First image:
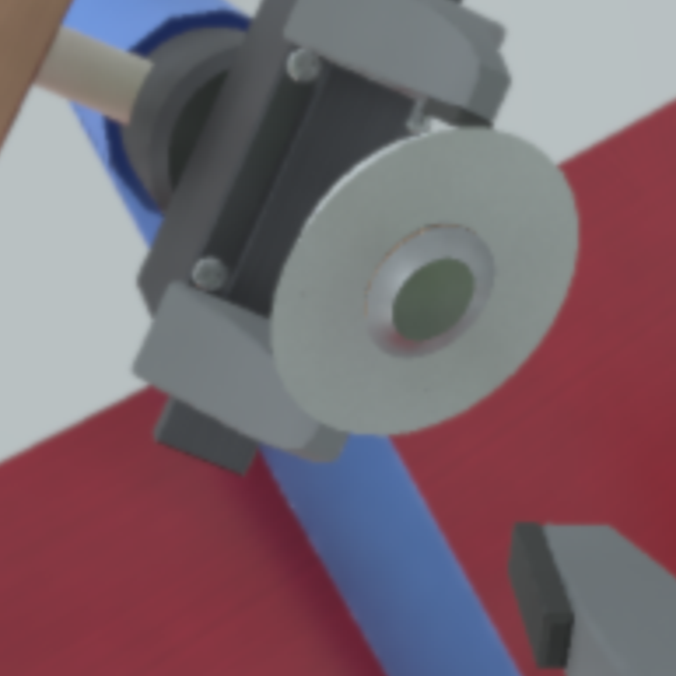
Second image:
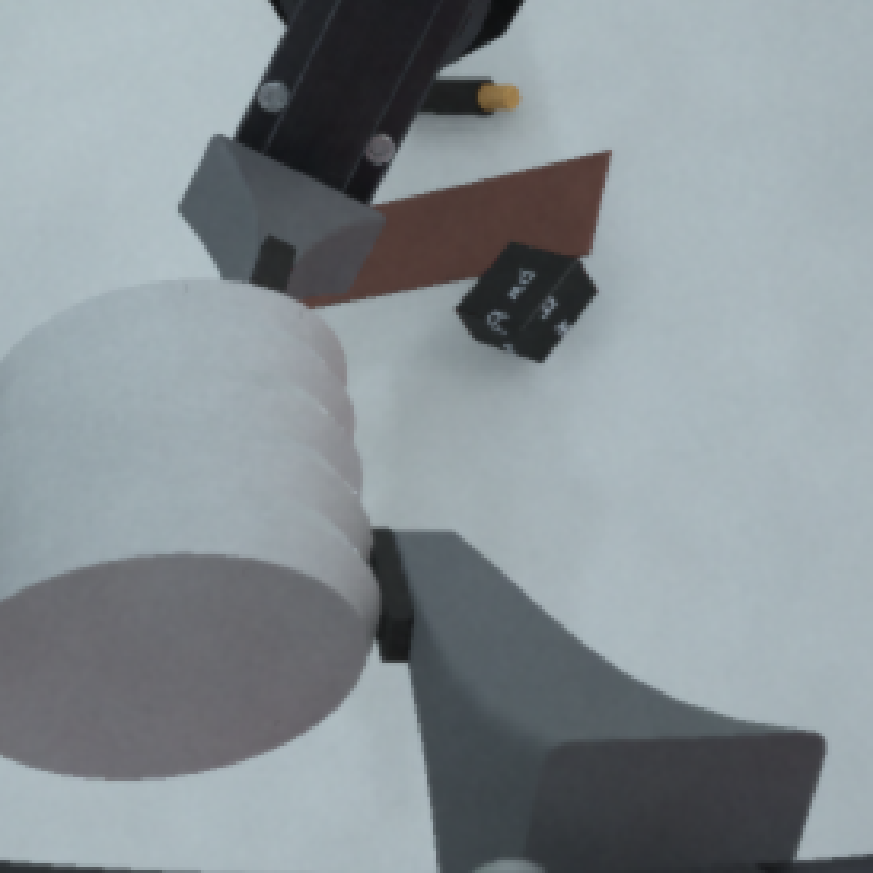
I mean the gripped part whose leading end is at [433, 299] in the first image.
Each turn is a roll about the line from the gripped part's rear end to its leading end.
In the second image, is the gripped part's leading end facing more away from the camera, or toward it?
Away
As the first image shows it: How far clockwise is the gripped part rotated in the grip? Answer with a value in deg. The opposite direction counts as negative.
20
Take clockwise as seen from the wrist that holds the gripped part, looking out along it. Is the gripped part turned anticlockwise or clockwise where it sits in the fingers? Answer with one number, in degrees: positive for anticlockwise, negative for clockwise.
20
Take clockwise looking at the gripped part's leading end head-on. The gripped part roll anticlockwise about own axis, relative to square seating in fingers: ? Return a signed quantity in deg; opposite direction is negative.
-20
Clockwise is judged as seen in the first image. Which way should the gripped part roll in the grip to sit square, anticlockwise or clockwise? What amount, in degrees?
Anticlockwise, 20 deg
